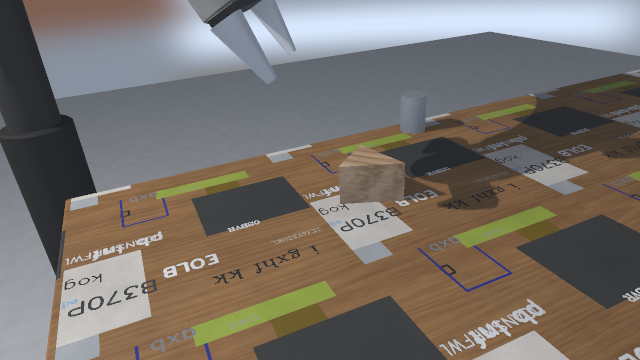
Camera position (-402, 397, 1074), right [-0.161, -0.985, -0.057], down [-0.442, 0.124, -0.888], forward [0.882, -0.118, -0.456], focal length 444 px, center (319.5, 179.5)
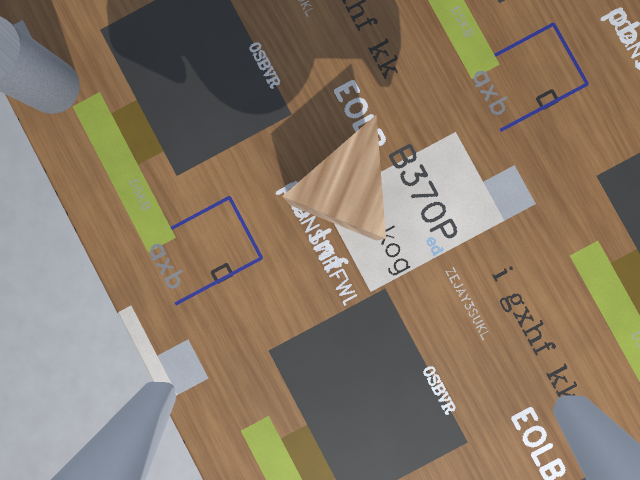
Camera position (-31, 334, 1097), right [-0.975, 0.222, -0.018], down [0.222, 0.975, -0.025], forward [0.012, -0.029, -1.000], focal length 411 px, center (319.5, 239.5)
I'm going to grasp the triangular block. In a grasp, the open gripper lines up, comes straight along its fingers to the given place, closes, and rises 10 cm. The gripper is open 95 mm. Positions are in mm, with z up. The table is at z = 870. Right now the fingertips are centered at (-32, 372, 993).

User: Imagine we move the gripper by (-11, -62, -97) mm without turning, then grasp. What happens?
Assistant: It's held firmly, and lifts cleanly.

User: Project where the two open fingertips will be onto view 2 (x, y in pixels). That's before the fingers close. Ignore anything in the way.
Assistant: (243, 194) and (437, 199)

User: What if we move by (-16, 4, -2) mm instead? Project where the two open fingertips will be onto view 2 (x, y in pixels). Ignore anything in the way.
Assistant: (241, 389) and (615, 401)

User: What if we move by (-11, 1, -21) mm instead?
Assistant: (236, 363) and (551, 373)

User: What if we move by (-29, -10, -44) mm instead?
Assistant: (294, 304) and (561, 312)
